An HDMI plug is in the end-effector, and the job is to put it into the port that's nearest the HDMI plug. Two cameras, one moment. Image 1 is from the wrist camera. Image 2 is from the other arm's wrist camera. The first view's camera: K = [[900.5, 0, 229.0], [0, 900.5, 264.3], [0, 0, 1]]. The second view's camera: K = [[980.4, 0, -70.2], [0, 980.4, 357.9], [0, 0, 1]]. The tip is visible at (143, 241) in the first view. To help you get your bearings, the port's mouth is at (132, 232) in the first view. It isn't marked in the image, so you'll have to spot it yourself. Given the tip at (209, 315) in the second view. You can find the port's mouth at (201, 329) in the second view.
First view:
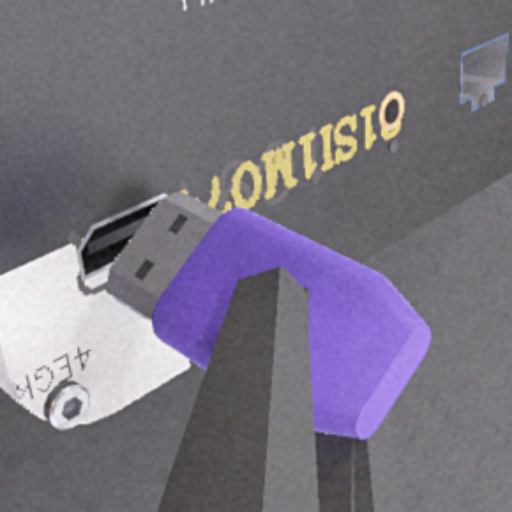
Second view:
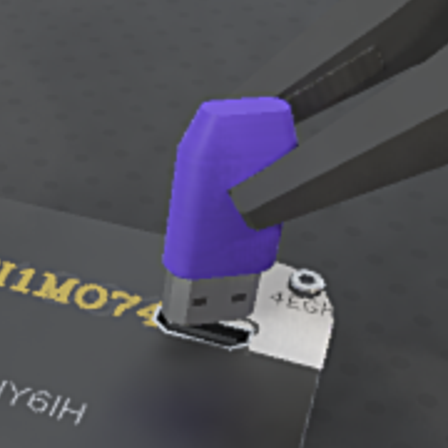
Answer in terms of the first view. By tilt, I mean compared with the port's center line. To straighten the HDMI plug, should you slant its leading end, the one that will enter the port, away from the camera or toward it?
away
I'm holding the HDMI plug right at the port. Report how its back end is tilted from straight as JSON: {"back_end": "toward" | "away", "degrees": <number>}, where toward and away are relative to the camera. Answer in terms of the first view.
{"back_end": "away", "degrees": 7.7}
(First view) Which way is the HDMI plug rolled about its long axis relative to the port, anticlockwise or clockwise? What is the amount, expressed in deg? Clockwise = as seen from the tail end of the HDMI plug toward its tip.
Anticlockwise, 34.0°
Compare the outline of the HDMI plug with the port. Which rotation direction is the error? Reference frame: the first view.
Counterclockwise
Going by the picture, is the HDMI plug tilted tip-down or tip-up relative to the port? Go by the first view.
tip-up
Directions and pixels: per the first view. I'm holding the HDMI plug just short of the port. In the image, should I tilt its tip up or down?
Down
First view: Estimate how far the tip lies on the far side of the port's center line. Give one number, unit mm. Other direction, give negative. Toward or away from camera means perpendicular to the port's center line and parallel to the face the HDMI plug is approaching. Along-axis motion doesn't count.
-0.6
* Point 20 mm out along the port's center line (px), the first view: (255, 285)
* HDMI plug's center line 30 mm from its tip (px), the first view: (362, 363)
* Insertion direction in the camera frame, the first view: [-0.69, -0.29, 0.67]
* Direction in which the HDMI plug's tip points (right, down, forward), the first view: [-0.73, -0.39, 0.56]
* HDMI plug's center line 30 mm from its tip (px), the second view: (241, 131)
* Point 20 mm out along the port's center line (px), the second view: (223, 225)
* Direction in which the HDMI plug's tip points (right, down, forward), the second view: [0.02, 0.82, 0.57]
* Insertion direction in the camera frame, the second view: [0.03, 0.72, 0.69]
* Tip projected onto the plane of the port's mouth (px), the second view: (206, 330)
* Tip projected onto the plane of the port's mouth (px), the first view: (127, 234)
